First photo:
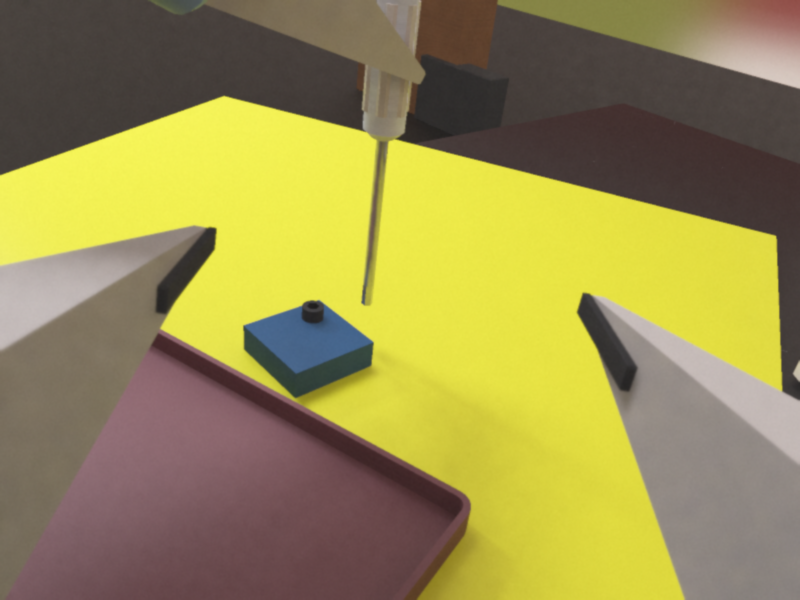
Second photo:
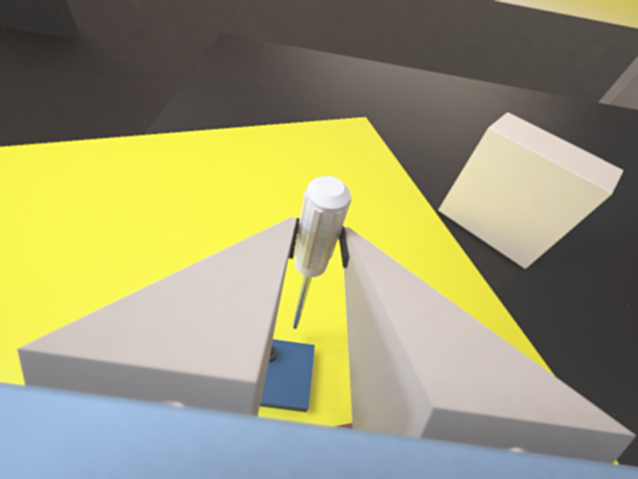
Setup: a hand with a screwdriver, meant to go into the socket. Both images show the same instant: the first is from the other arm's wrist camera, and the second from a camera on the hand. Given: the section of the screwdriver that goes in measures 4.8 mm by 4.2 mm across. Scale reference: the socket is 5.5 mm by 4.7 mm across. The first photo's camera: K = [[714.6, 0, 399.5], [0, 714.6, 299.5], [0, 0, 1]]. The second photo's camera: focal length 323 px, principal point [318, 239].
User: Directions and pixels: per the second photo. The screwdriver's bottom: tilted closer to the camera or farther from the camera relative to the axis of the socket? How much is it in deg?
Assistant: 1.4 deg farther
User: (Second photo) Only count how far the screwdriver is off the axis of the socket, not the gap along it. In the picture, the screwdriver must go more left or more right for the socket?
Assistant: More left
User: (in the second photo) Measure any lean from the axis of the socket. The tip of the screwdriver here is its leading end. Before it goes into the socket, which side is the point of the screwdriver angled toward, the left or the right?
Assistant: It's angled toward the left.
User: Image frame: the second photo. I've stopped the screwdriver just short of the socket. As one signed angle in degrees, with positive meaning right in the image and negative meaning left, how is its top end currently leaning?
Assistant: 1.5°
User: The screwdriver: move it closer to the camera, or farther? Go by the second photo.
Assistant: Closer
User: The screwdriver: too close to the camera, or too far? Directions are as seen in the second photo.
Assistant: Too far
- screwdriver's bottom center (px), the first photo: [366, 303]
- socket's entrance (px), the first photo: [313, 305]
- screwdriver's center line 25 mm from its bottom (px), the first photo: [371, 252]
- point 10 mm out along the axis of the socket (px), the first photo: [314, 285]
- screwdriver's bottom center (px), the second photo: [295, 326]
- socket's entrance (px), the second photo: [269, 352]
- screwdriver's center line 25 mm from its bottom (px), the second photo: [299, 310]
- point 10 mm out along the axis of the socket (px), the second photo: [269, 346]
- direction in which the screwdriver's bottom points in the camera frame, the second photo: [-0.16, 0.59, 0.79]
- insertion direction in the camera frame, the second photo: [-0.13, 0.61, 0.78]
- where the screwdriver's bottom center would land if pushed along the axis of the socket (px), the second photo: [294, 327]
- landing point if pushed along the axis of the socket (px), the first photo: [366, 308]
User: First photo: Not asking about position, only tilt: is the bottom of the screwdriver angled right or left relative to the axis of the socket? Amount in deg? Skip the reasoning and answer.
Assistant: 0.0 deg
